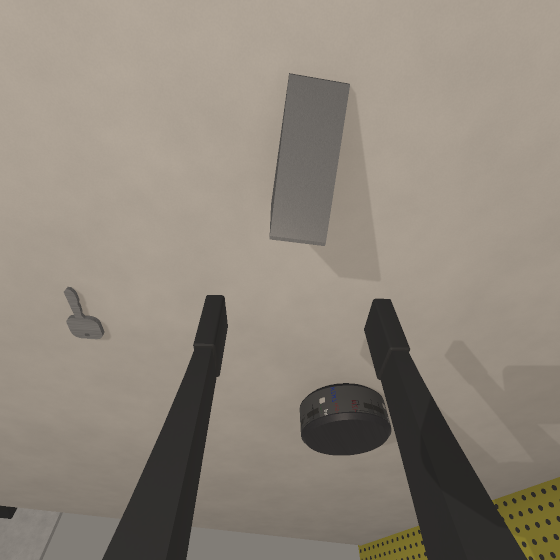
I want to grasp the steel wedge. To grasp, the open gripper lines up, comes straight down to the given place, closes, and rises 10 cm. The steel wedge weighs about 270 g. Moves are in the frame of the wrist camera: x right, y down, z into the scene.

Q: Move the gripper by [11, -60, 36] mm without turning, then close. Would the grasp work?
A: Yes
